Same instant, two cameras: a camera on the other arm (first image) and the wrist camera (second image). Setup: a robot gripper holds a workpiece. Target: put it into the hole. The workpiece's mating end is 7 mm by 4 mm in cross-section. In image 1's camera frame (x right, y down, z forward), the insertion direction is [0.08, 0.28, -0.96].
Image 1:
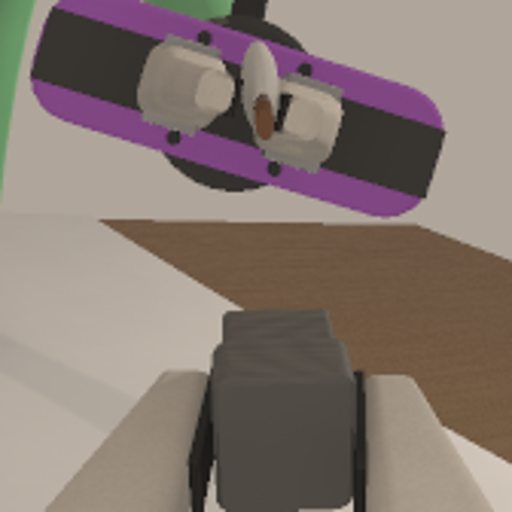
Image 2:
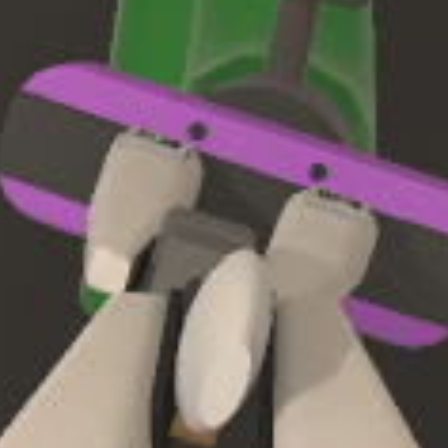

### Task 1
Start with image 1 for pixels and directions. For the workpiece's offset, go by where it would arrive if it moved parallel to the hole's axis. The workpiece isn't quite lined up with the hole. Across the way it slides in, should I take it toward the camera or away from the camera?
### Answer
away

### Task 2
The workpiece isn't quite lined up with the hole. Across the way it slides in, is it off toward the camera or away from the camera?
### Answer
toward

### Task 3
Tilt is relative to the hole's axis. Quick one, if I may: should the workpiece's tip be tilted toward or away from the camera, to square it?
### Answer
Toward

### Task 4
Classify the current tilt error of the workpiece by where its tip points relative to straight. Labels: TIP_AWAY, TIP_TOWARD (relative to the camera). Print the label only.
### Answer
TIP_AWAY

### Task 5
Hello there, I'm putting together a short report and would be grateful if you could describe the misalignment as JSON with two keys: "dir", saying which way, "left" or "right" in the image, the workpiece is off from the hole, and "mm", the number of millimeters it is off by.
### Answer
{"dir": "right", "mm": 2.9}

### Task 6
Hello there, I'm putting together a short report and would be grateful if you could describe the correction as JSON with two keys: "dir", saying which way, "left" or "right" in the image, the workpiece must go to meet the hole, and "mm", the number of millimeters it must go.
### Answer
{"dir": "left", "mm": 2.9}

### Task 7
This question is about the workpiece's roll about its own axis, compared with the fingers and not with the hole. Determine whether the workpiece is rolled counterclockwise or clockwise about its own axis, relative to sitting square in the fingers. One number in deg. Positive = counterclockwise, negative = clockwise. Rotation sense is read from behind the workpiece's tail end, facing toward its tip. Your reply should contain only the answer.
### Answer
-20

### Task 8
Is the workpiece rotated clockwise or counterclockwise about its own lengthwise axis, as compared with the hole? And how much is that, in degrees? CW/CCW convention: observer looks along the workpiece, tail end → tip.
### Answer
clockwise, 2°

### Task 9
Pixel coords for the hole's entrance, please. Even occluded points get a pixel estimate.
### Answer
(276, 363)

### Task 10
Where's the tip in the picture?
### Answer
(265, 124)

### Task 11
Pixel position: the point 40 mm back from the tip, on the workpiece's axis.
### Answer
(258, 74)

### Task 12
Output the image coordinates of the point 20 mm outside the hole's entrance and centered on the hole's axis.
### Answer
(270, 307)

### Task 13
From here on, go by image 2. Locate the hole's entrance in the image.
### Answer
(193, 297)

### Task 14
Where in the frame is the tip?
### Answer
(220, 281)

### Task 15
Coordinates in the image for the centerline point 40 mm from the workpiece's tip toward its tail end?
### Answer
(224, 366)

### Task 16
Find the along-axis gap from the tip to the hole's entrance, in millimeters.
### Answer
62.8 mm

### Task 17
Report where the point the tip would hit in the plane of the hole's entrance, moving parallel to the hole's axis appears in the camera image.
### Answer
(223, 192)

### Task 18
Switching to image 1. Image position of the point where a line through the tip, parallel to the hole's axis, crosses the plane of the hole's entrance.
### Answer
(281, 239)
